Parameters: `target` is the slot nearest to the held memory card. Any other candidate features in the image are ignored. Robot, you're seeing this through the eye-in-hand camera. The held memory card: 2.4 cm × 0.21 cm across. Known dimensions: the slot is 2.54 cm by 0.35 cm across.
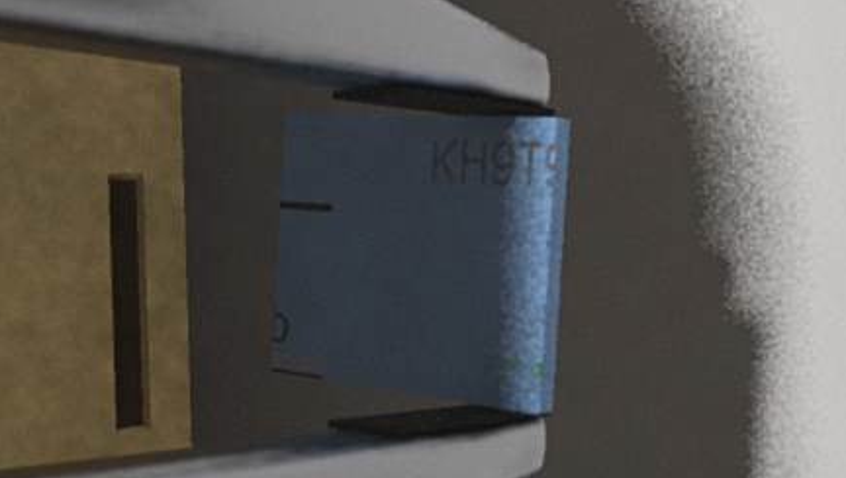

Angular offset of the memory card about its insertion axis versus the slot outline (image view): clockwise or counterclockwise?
clockwise
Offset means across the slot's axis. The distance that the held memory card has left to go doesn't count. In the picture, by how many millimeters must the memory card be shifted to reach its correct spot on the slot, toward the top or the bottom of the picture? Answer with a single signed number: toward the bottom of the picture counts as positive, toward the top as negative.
+6 mm
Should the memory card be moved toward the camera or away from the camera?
away from the camera
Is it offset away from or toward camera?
Toward
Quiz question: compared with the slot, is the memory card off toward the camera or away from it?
Toward it
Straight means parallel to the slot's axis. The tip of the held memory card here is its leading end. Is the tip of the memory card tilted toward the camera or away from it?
away
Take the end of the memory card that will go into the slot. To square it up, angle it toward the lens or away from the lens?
Toward the lens
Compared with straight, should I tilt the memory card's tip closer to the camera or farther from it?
Closer to the camera.
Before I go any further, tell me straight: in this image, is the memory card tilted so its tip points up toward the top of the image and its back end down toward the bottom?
Yes
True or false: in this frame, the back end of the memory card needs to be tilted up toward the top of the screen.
True
